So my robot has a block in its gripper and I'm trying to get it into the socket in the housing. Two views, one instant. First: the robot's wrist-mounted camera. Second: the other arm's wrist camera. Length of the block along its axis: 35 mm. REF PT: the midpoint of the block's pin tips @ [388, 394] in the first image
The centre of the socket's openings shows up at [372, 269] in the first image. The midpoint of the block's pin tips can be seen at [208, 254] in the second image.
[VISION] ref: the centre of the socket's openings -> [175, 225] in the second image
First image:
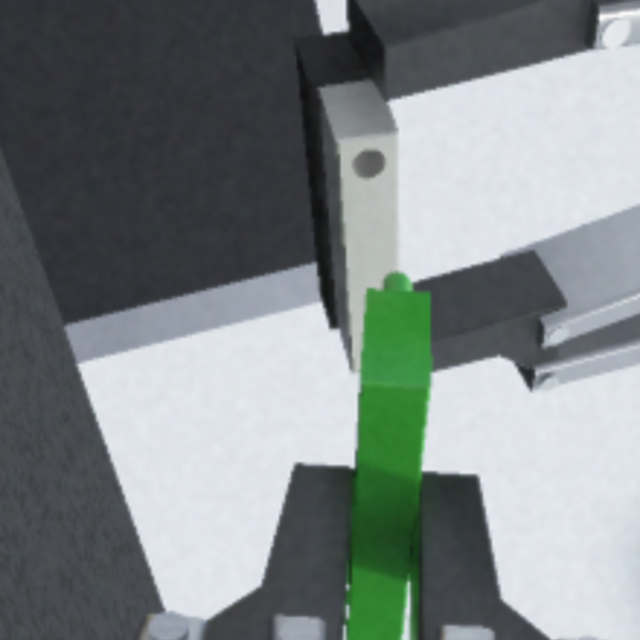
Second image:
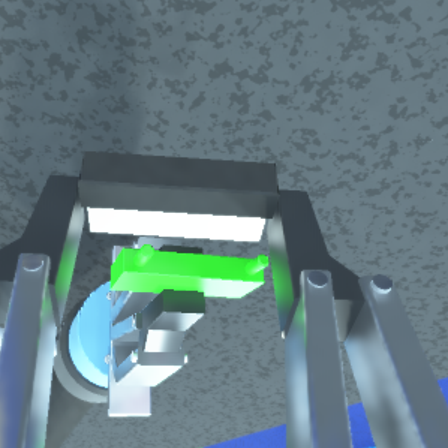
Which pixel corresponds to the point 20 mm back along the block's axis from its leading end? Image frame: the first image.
[385, 471]

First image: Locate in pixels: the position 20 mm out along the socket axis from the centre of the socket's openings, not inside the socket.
[401, 358]

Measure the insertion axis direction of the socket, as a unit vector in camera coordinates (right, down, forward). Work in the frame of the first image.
[-0.24, -0.84, 0.49]

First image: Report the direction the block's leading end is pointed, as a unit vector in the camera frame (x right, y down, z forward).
[0.01, -0.70, 0.71]

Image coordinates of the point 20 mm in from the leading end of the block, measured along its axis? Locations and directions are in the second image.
[189, 272]

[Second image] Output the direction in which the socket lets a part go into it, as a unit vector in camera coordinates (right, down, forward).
[0.07, -0.62, -0.78]

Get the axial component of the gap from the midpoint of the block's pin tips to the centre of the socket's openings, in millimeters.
17.0

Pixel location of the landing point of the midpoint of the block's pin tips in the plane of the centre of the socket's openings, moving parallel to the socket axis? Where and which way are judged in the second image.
[213, 223]

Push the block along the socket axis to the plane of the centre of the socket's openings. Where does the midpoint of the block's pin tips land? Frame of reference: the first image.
[365, 320]

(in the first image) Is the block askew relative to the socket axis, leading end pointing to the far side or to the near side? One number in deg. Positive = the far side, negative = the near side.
18

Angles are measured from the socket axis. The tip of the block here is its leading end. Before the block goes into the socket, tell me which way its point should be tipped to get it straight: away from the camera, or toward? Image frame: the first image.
Toward

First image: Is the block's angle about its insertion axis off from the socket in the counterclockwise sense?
No.

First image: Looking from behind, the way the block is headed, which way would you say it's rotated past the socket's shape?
Clockwise.

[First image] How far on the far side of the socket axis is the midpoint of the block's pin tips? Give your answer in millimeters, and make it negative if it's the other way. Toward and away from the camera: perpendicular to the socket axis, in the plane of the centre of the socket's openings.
11.3

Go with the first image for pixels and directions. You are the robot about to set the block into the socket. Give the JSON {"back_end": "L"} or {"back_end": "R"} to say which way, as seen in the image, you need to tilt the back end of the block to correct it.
{"back_end": "R"}

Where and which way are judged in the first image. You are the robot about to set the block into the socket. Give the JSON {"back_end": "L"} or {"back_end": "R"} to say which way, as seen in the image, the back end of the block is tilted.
{"back_end": "L"}

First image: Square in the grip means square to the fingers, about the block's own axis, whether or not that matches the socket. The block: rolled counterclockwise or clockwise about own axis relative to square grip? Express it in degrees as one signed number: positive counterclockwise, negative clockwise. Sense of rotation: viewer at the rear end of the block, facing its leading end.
0

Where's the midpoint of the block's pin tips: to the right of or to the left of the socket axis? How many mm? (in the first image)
3.7 mm left
